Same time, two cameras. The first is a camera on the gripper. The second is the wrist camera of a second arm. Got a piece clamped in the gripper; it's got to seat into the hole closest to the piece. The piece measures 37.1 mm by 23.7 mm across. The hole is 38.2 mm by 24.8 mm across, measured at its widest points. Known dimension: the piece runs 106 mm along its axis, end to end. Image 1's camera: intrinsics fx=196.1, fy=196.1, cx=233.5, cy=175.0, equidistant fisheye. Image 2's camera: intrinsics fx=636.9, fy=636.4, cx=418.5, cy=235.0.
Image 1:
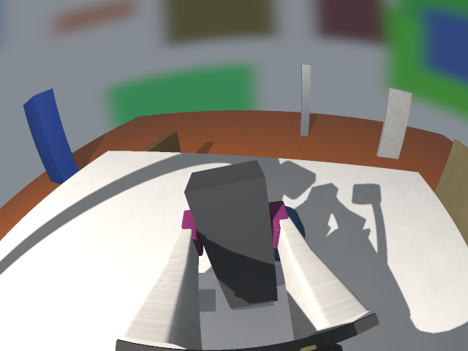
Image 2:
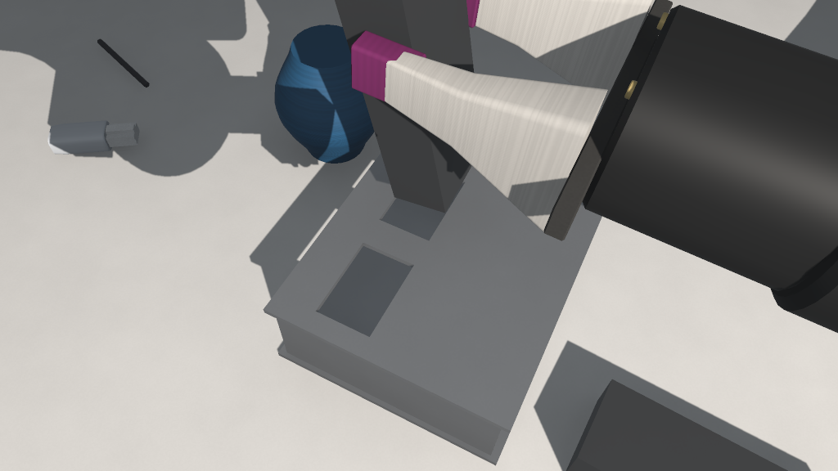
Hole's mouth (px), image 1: (251, 296)
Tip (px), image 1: (252, 293)
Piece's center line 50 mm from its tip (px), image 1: (242, 253)
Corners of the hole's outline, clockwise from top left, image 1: (230, 287), (269, 282), (274, 305), (231, 310)
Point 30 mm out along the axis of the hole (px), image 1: (251, 282)
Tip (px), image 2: (438, 172)
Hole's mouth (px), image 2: (423, 200)
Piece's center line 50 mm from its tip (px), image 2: (421, 83)
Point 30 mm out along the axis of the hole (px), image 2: (425, 154)
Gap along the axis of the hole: 23 mm
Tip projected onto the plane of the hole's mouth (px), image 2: (436, 205)
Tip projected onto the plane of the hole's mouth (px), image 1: (252, 302)

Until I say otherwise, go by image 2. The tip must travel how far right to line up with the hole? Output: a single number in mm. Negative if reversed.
-6

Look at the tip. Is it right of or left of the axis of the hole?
Right

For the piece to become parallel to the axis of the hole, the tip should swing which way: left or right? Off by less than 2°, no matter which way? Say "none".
Left

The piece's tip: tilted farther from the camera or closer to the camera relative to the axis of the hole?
Farther

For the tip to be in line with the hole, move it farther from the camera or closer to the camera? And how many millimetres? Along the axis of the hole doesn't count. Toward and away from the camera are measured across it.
Farther, 3 mm

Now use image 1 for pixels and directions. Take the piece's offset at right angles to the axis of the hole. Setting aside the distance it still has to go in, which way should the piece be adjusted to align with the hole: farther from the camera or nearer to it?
Farther

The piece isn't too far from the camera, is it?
No, it isn't.
